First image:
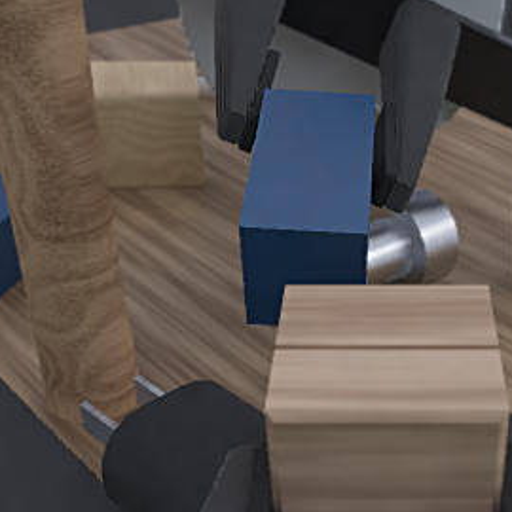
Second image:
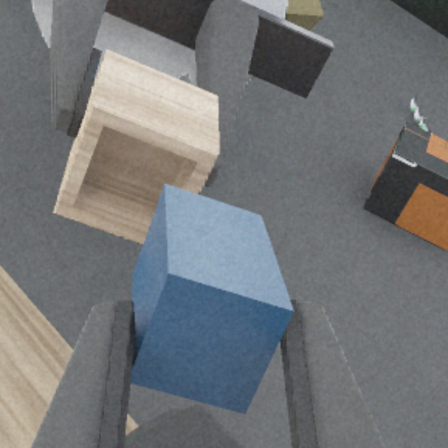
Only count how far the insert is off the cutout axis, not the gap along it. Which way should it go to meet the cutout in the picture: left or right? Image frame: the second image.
Left
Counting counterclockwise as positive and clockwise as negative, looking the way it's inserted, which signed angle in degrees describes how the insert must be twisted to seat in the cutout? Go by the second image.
-3.1°
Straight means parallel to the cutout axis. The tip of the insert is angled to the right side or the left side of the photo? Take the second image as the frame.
It is angled to the left side.
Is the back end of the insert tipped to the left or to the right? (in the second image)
right
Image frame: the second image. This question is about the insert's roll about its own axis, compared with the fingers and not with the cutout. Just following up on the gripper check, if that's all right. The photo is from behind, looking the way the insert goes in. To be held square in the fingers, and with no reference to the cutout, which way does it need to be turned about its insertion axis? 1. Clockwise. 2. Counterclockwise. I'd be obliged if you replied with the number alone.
2
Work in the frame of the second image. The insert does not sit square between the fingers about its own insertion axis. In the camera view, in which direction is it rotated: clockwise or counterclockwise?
Clockwise
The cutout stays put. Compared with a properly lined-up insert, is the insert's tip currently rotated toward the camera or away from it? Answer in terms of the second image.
The tip is rotated 11.2° away from the camera.
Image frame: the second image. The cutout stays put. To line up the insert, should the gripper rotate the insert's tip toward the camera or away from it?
Rotate the tip 11.2° toward the camera.
